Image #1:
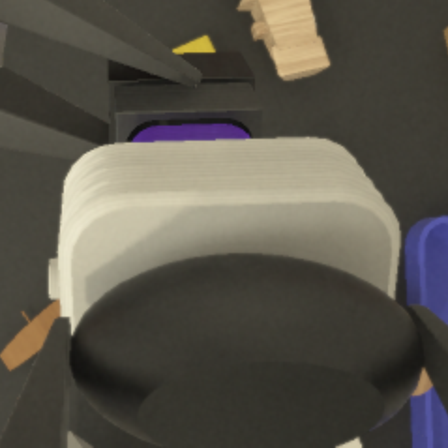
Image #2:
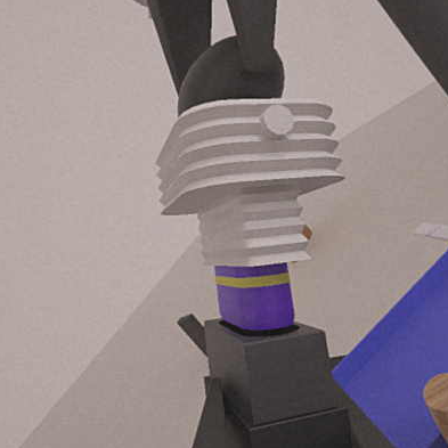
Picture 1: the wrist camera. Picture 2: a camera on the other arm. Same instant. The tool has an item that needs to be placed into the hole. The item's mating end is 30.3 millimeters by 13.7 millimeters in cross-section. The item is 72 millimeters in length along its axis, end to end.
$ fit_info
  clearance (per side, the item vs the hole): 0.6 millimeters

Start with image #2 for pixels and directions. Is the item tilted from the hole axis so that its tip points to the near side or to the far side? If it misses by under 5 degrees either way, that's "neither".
neither
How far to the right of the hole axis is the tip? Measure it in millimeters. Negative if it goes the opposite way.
0
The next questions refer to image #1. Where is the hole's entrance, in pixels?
(189, 146)
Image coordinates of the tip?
(190, 149)
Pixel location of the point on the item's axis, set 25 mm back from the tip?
(206, 209)
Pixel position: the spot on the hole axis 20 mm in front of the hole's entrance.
(201, 192)
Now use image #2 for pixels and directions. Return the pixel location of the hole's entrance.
(255, 324)
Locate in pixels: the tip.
(254, 319)
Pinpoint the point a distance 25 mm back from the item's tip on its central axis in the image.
(242, 224)
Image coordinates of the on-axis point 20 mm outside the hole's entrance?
(245, 247)
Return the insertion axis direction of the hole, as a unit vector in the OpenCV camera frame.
[0.11, 0.98, -0.19]
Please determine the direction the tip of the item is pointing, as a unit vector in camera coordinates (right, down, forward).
[0.11, 0.98, -0.19]
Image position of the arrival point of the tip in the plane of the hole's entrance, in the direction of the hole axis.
(255, 324)
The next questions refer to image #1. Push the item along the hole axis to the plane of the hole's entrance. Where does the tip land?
(189, 146)
